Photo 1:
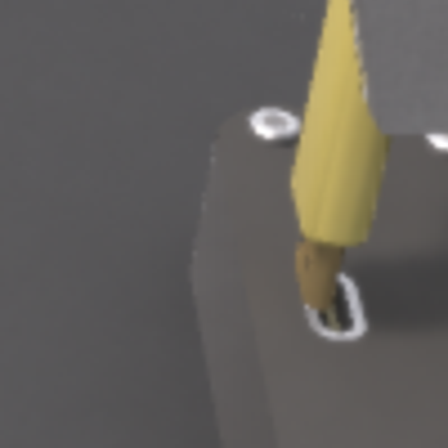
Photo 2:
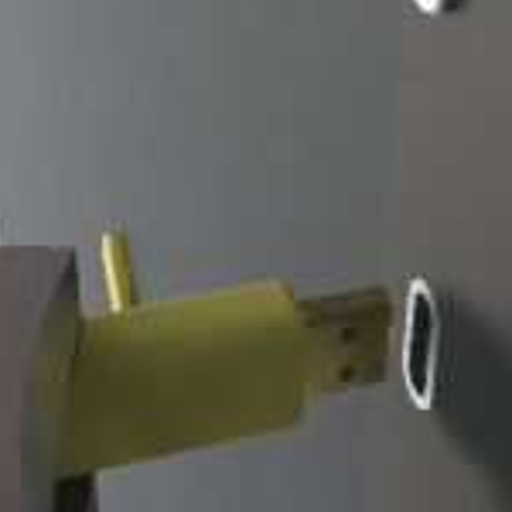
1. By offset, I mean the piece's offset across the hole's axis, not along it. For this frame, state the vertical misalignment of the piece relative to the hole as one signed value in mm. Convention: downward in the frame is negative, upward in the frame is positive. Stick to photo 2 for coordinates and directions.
+1.3 mm
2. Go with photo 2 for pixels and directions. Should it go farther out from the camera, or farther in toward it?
Farther in toward the camera, 1.6 mm.
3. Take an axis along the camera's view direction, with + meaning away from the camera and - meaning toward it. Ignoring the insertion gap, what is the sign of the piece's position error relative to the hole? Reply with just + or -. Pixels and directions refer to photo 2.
+
